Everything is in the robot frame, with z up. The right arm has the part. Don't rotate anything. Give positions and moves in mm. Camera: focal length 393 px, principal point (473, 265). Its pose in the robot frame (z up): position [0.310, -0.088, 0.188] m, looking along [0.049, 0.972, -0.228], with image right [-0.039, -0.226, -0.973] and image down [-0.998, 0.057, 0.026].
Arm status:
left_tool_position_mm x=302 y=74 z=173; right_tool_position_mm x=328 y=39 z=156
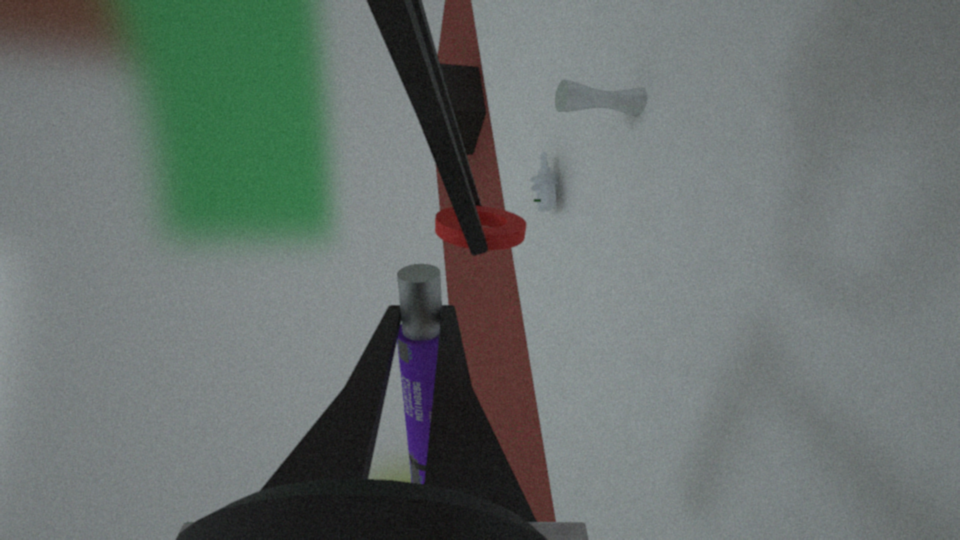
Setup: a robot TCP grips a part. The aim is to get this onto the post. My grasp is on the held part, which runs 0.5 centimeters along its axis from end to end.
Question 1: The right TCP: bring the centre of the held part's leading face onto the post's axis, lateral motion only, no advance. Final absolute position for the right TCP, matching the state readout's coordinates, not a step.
x=334 y=54 z=176
